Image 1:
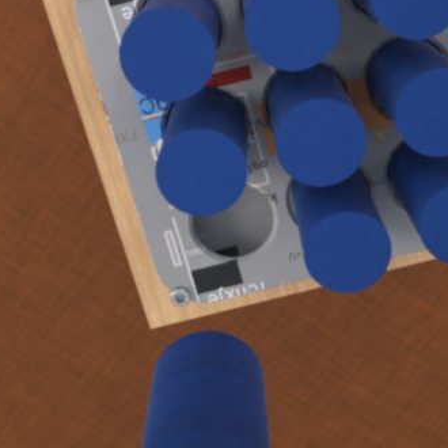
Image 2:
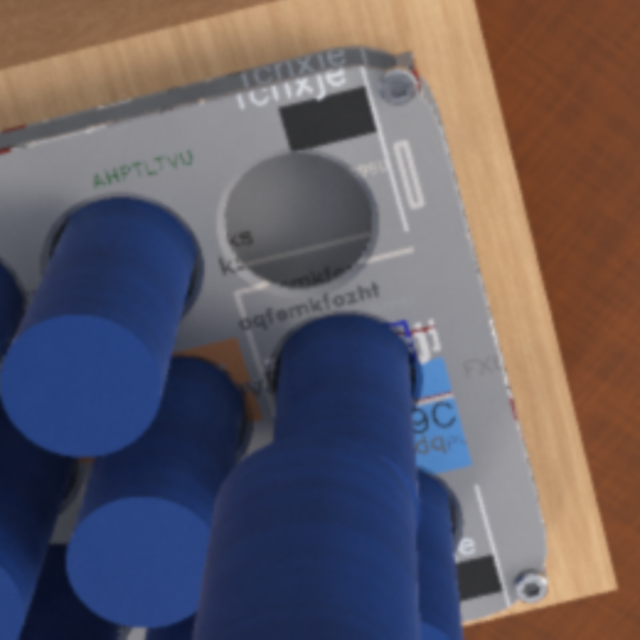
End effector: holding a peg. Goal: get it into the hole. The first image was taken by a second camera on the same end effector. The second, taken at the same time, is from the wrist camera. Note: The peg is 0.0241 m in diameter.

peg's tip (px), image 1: [208, 381]
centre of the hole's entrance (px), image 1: [233, 221]
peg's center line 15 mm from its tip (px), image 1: [207, 422]
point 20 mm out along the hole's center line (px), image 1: [233, 247]
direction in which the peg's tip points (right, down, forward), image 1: [-0.06, -0.22, 0.97]
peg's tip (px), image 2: [314, 520]
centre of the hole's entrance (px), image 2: [298, 224]
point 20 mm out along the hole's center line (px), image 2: [293, 273]
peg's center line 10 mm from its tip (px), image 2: [310, 577]
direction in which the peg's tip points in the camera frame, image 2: [-0.03, -0.34, 0.94]
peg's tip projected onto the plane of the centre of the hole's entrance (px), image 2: [327, 223]
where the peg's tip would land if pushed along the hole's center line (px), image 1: [217, 222]

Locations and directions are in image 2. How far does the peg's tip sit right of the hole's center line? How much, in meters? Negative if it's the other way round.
0.005

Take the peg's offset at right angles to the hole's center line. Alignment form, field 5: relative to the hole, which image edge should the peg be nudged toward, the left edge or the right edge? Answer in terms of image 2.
Left edge

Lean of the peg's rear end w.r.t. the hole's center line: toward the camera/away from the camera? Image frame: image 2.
away

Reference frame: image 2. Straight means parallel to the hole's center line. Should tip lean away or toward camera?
away

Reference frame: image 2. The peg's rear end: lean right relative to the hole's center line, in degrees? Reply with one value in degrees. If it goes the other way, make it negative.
-0.6

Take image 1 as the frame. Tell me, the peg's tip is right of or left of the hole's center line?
left

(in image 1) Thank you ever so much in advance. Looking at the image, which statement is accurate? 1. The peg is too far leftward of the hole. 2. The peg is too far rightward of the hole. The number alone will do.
1
